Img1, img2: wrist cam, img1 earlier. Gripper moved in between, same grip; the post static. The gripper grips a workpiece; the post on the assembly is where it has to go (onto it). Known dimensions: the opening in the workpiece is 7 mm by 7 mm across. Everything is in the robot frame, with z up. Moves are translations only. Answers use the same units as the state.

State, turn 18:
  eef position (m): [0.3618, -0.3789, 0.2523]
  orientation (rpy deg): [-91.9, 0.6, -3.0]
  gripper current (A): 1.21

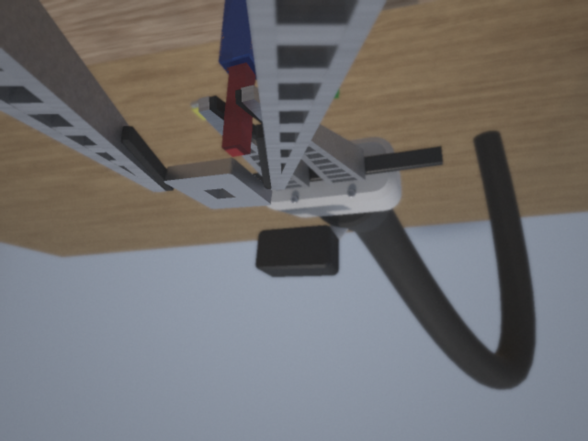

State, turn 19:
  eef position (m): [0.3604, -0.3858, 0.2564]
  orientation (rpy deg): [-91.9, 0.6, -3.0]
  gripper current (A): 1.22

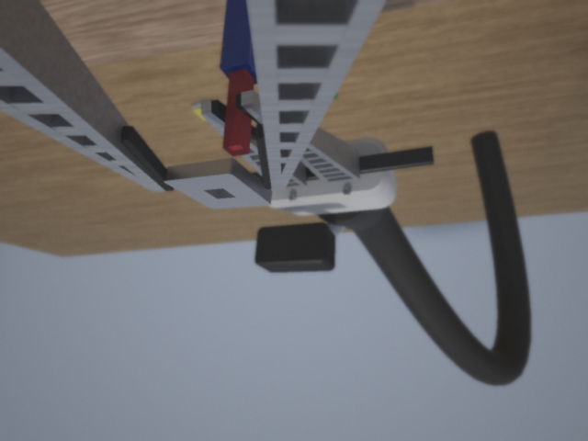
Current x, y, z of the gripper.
[0.3604, -0.3858, 0.2564]
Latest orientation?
[-91.9, 0.6, -3.0]
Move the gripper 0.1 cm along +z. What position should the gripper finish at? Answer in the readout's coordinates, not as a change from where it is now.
[0.3604, -0.3858, 0.2574]
